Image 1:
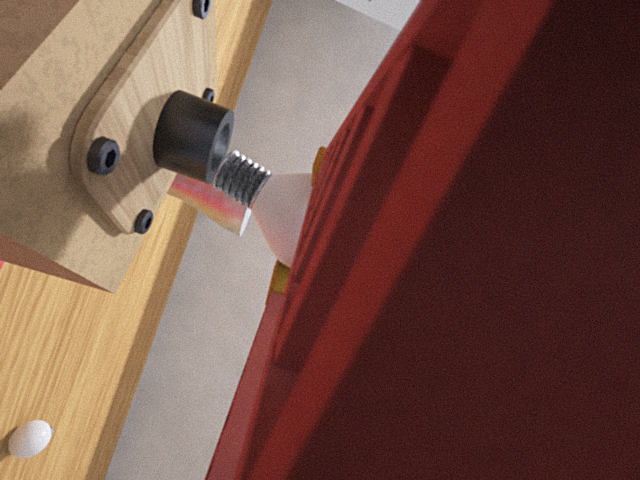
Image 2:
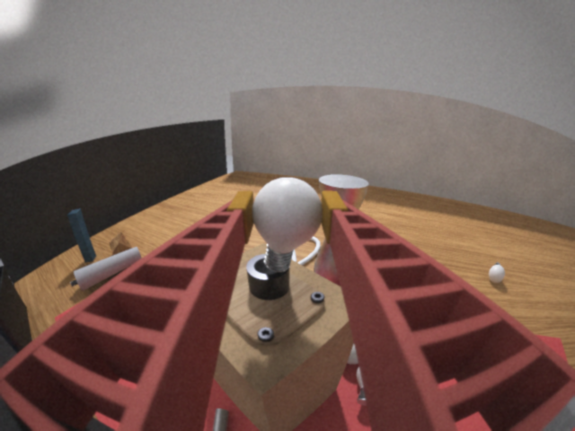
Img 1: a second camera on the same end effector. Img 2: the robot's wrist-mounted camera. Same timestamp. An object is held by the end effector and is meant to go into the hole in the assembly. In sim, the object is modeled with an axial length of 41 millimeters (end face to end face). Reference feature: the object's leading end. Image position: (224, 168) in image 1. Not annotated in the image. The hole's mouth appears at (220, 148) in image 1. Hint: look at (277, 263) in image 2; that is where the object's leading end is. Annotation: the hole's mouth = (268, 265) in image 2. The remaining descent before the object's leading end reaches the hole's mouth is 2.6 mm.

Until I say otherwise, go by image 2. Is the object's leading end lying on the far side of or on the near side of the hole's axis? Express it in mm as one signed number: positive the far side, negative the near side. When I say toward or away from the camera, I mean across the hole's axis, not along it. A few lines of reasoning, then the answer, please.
Image 2: leading end at (277, 263), hole at (268, 265)
Image 1: leading end at (224, 168), hole at (220, 148)
Let g be the gap along the axis, d the offset away from image 2's camera, and s the offset to the right in image 2
s ≈ 4.3 mm
In image 2 it looks 0.8 mm out along the axis: 0.81 g + 0.59 d - 0.01 s = 0.8
In image 1 it looks 2.4 mm out along the axis: 0.98 g + 0.19 d + 0.06 s = 2.4
Solving: g = 2.6 mm, d = -2.1 mm
Final answer: -2.1
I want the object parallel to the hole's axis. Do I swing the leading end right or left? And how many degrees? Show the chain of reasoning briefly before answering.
Leading end at (277, 263)
30 mm back along its center line: (288, 207)
If it were straight, that would be at (275, 201)
The difference has a component of 11.9 px right
At about 2.57 px/mm, that's 11.9 / 2.57 = 4.6 mm
Its back end leans asin(4.6 / 30) = 9° that way, so its leading end points left
Final answer: right, 9°
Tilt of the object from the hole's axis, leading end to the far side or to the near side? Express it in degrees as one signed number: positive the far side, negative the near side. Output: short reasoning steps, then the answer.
Leading end at (277, 263)
30 mm back along its center line: (288, 207)
If it were straight, that would be at (275, 201)
The difference has a component of 4.7 px to the near side
At about 0.94 px/mm, that's 4.7 / 0.94 = 5.0 mm
Its back end leans asin(5.0 / 30) = 10° that way, so its leading end points to the far side
Final answer: 10
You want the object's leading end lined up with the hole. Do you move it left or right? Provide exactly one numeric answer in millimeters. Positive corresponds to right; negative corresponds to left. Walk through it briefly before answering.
Leading end at (277, 263), hole at (268, 265)
Gap along the axis ≈ 2.6 mm
Pushed straight in, it lands at (277, 267)
Its miss has a component of 9.3 px right
Scale that way ≈ 2.15 px/mm
Offset = 9.3 / 2.15 = 4.3 mm
Final answer: -4.3
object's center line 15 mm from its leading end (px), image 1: (272, 198)
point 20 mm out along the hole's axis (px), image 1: (292, 174)
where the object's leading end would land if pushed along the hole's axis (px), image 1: (214, 165)
